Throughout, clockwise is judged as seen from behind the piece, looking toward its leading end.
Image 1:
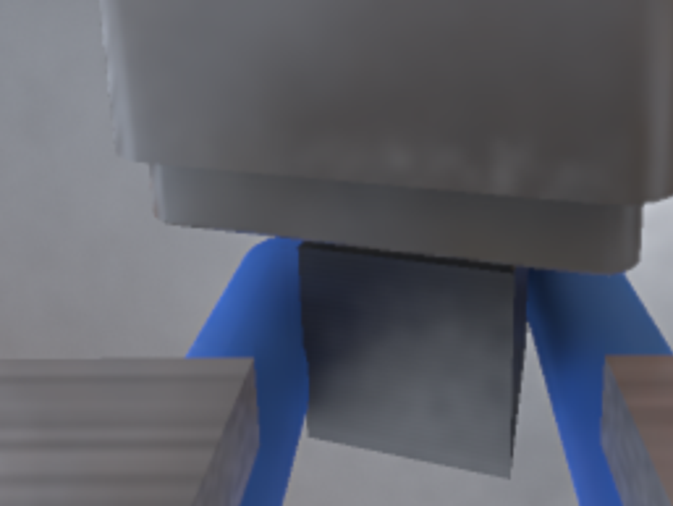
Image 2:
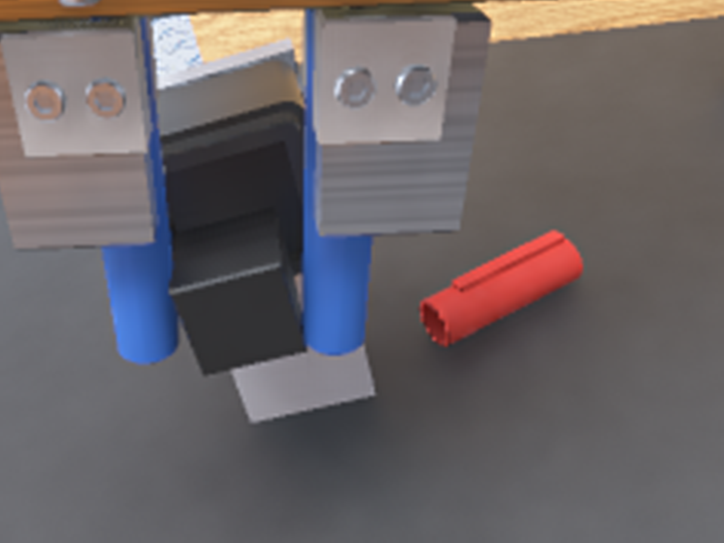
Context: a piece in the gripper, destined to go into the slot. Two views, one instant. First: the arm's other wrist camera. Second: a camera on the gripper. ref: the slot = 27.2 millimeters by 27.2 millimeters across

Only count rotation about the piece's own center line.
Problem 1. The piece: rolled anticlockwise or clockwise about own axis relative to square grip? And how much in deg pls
anticlockwise, 14°
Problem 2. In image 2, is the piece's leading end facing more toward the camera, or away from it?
away
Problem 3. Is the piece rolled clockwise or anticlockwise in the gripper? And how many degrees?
anticlockwise, 14°
